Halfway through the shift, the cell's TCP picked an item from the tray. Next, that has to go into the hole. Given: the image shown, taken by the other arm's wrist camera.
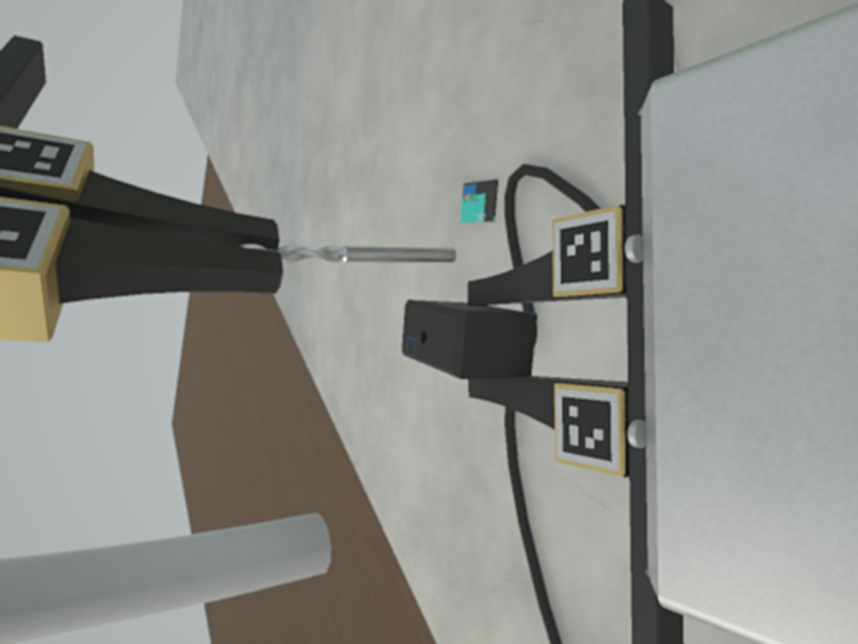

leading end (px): (453, 255)
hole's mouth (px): (423, 337)
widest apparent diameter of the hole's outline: 14 px
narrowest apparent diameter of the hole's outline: 6 px
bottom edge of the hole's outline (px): (423, 343)
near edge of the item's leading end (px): (457, 254)
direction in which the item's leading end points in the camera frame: [0.84, -0.06, 0.54]
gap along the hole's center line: 2 mm
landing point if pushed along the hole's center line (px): (460, 255)

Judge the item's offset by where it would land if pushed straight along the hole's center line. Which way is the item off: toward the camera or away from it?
Toward the camera, 17 mm.

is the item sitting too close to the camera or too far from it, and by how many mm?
too close to the camera, 17 mm

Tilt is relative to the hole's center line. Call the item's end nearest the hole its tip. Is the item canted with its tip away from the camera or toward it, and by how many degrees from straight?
Tip away from the camera, 6.4°

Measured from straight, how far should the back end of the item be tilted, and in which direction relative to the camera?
6.4°, away from the camera
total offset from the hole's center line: 26 mm
